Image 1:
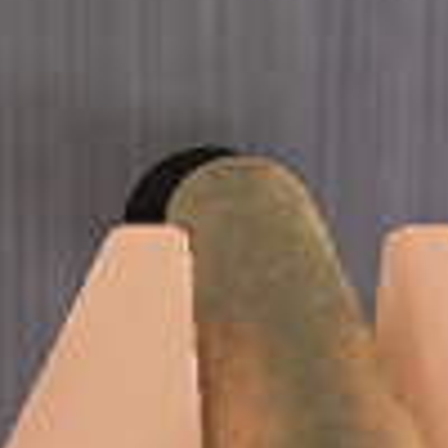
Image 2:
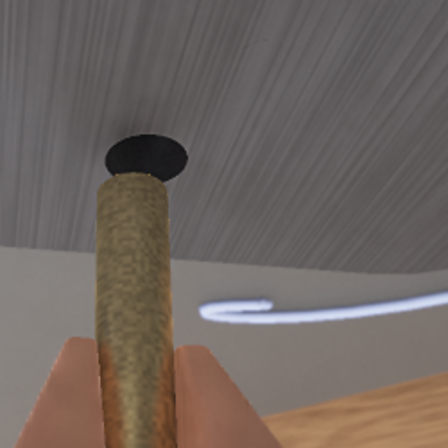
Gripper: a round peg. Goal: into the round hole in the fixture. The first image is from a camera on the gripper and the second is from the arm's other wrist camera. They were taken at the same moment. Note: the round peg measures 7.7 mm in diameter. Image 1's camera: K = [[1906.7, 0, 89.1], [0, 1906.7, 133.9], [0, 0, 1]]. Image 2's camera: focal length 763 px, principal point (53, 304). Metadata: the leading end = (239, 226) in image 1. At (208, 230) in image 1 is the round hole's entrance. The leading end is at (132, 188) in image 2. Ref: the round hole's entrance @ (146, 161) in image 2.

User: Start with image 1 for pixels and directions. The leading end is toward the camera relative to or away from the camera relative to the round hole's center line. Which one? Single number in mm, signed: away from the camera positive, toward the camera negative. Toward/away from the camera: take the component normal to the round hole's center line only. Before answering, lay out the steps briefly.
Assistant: Image 1: leading end at (239, 226), round hole at (208, 230)
Image 2: leading end at (132, 188), round hole at (146, 161)
Let g be the gap along the axis, d the offset away from image 1's camera, and s the offset to the right in image 1
s ≈ 1.6 mm
In image 1 it looks 0.1 mm out along the axis: 0.27 g + 0.96 d - 0.03 s = 0.1
In image 2 it looks 2.9 mm out along the axis: 0.79 g - 0.61 d + 0.04 s = 2.9
Solving: g = 3.0 mm, d = -0.7 mm
Answer: -0.7
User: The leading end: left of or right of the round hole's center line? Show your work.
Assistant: Leading end at (239, 226), round hole at (208, 230)
Gap along the axis ≈ 3.1 mm
Pushed straight in, it lands at (234, 210)
Its miss has a component of 30.9 px right
Scale that way ≈ 19.14 px/mm
Offset = 30.9 / 19.14 = 1.6 mm
Answer: right
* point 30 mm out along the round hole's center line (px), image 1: (257, 444)
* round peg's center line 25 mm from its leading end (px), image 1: (290, 398)
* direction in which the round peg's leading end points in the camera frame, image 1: [0.00, -0.21, 0.98]
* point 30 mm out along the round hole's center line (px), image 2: (151, 424)
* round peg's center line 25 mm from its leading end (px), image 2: (134, 407)
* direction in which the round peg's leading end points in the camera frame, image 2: [0.04, -0.89, 0.45]
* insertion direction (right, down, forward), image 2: [0.04, -0.89, 0.45]
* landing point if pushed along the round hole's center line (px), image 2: (131, 166)
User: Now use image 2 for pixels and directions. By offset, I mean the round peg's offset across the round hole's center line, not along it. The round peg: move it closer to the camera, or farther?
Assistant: Closer
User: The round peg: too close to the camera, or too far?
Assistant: Too far
